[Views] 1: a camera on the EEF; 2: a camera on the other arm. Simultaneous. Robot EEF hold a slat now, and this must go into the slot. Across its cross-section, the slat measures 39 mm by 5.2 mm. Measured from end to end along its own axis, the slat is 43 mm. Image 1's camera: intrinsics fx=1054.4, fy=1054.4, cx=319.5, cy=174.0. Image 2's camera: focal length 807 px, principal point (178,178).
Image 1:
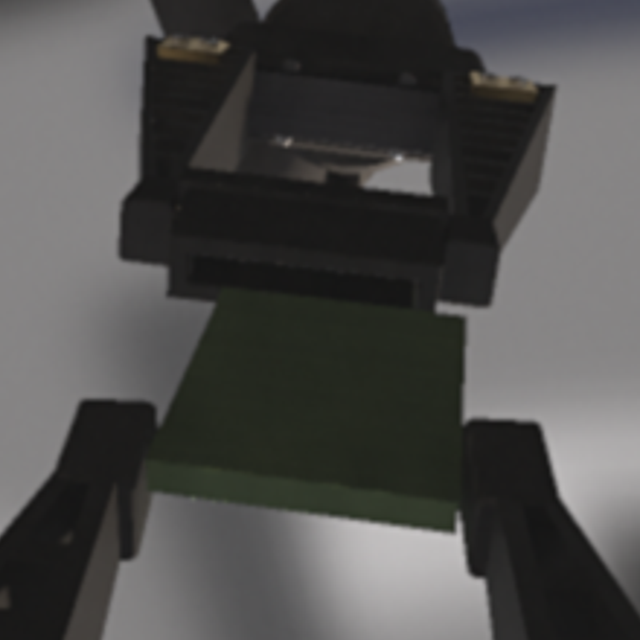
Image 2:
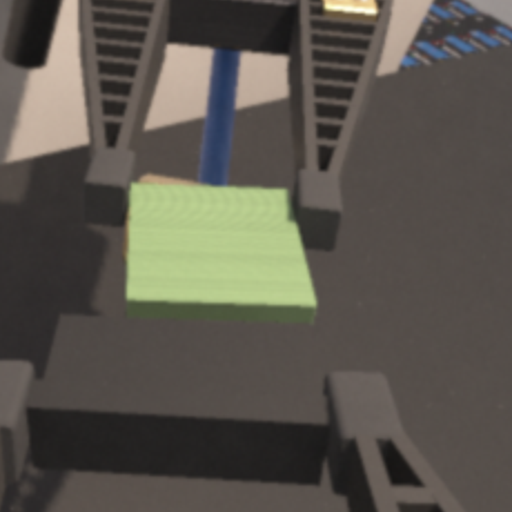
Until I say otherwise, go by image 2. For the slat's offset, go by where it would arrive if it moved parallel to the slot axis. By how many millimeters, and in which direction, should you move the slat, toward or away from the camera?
2 mm toward the camera

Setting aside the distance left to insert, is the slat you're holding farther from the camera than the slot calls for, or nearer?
Farther

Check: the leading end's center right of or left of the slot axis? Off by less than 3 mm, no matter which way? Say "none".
right

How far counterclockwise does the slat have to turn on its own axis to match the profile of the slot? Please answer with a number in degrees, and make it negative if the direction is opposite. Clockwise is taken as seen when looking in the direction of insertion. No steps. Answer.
-3

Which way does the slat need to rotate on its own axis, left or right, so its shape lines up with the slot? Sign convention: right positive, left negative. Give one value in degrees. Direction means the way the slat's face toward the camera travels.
-3

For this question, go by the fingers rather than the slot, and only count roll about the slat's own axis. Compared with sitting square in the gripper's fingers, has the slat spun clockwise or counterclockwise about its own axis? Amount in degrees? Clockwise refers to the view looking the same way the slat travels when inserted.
0°

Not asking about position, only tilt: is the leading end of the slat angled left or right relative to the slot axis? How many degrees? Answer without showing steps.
5° right

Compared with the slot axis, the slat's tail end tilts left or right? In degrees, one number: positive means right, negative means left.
-5
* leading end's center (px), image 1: (342,314)
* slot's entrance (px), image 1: (302,282)
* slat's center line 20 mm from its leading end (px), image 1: (324,388)
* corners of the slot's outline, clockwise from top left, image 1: (189,255), (419,282), (415,310), (187,283)
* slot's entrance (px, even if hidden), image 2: (183,344)
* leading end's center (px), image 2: (221,311)
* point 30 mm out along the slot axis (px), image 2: (190,247)
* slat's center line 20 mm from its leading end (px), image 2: (214,251)
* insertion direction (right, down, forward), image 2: [-0.06, 0.55, -0.83]
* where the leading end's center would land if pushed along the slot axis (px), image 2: (220,355)
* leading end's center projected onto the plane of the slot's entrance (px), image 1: (345,275)

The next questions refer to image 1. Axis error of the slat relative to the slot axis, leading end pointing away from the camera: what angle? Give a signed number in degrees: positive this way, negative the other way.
0
